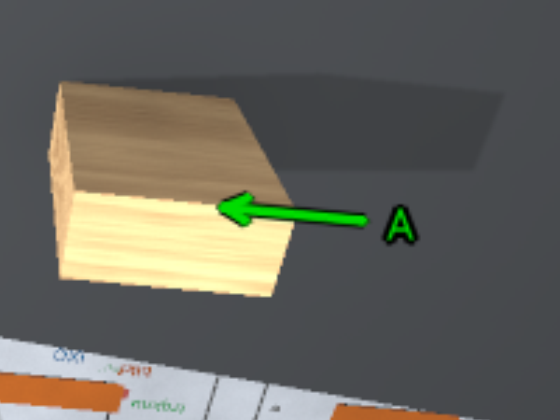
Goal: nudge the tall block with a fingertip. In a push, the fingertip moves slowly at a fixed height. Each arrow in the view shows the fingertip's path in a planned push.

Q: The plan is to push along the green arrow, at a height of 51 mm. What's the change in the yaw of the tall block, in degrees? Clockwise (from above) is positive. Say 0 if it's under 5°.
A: 0
